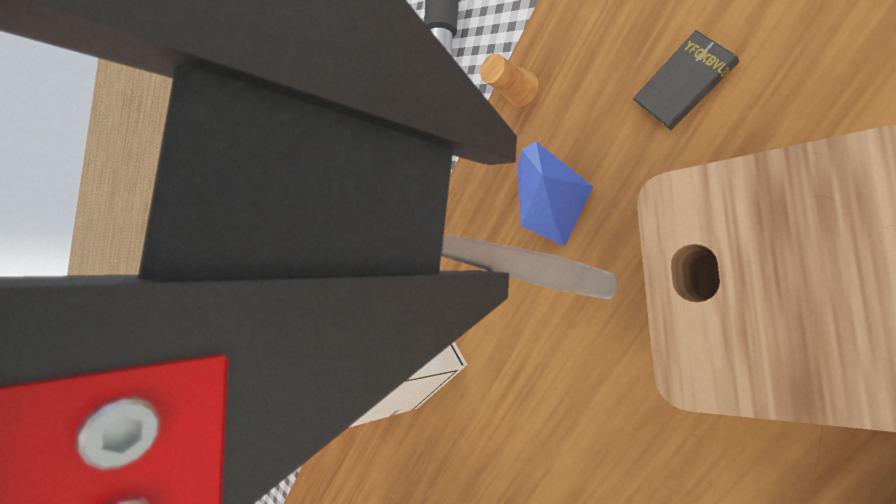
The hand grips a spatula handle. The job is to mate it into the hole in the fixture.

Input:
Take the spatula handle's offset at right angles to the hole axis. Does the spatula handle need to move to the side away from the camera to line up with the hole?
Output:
No
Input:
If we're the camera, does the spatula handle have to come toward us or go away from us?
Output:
toward us
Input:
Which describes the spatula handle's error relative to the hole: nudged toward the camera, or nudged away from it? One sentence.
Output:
It's nudged away from the camera.
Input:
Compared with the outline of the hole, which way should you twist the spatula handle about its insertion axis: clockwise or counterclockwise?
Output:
Twist it counterclockwise.
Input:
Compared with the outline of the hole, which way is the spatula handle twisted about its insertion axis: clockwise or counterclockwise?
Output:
It's twisted clockwise.
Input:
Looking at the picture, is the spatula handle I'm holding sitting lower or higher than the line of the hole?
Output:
lower
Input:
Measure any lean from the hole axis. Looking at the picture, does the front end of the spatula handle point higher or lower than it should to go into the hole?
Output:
lower
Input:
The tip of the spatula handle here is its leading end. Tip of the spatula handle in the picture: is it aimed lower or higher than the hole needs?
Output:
lower
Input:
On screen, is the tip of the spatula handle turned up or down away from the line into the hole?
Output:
down
